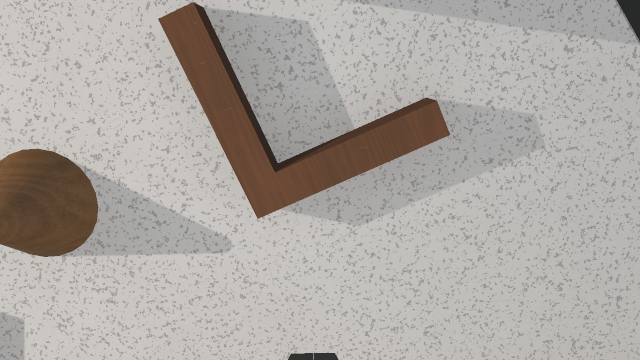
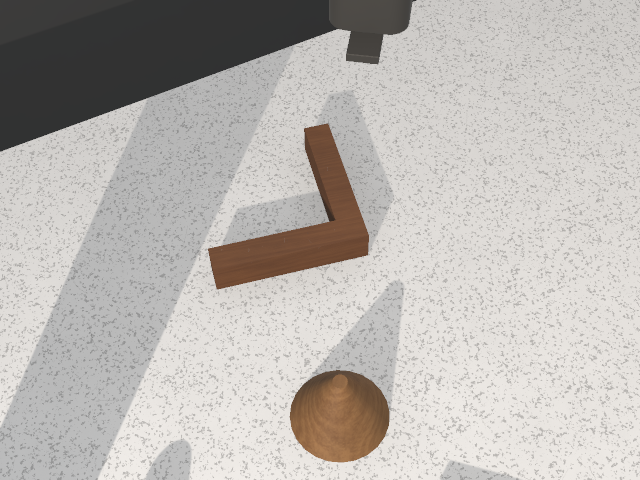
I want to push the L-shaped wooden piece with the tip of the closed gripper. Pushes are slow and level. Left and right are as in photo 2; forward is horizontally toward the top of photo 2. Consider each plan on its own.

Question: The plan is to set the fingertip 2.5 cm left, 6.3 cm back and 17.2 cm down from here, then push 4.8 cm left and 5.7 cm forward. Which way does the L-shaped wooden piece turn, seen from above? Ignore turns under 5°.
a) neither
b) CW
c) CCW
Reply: b

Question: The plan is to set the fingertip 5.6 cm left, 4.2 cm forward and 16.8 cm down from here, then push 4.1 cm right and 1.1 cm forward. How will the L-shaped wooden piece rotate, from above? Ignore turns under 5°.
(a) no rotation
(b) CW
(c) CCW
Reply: b

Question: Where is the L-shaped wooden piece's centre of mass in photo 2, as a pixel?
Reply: (309, 218)

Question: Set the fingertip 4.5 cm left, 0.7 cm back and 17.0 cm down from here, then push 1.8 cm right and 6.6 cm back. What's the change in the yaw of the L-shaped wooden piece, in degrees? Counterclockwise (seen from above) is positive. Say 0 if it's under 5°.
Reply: 0

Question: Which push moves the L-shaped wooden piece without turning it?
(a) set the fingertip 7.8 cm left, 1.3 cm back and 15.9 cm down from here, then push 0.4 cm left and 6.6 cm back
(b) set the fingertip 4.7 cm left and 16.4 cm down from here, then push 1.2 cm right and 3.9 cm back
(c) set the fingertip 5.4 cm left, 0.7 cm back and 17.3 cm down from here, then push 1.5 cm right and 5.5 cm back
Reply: (b)

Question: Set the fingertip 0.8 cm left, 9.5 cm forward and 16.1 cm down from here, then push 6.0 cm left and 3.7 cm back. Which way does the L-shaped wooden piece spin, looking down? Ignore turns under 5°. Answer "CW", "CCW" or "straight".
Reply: CCW

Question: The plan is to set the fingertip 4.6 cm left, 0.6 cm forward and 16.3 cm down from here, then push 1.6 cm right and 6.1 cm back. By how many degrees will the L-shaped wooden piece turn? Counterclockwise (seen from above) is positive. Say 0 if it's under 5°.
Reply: 0

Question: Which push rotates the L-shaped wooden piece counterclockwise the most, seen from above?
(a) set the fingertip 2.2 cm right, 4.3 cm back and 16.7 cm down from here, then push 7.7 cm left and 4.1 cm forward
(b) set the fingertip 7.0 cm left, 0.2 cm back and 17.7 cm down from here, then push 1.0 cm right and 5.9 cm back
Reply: (b)
